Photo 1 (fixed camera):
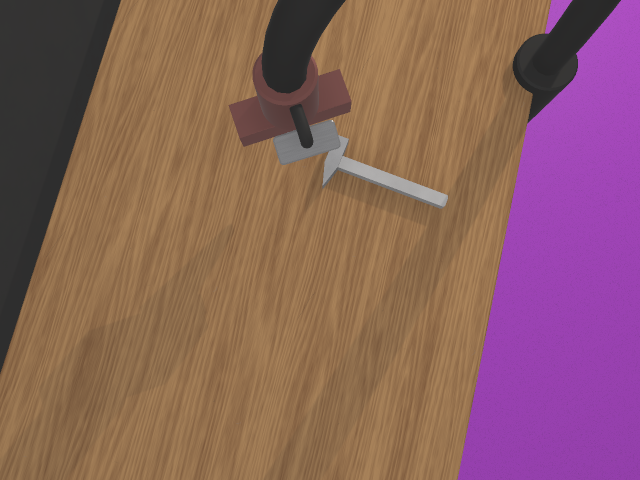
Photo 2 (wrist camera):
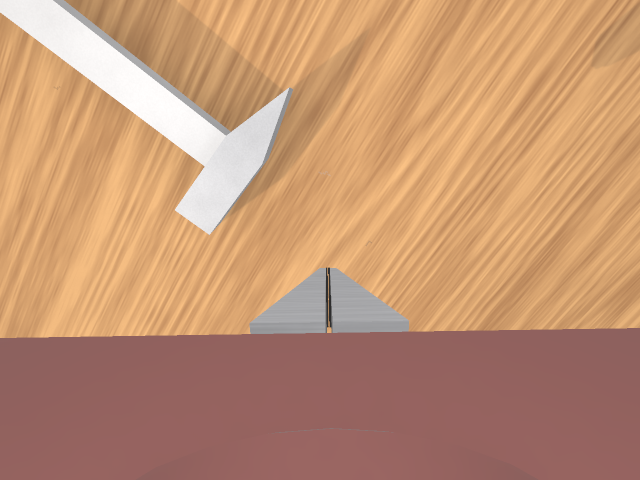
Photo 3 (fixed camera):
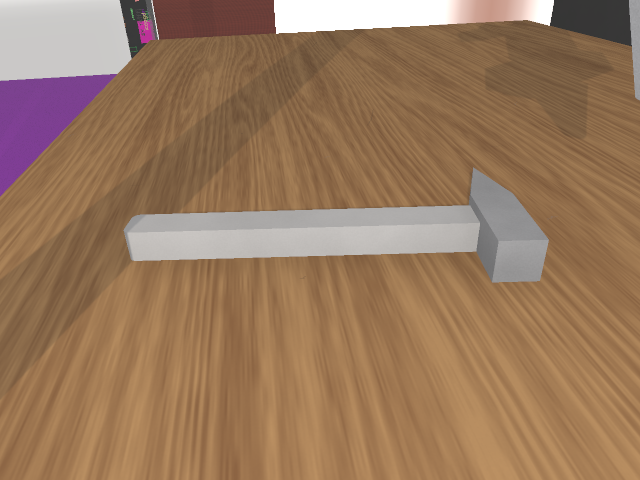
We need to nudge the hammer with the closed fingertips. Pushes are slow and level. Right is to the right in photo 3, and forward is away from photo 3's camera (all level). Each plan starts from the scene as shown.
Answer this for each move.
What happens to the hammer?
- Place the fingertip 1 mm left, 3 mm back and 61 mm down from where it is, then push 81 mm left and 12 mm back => It slides, and turns clockwise by about 25° (seen from above).
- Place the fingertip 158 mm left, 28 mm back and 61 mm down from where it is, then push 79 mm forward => It slides, and turns clockwise by about 35° (seen from above).
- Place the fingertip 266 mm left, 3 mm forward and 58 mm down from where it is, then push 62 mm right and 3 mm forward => It slides along with almost no turn.
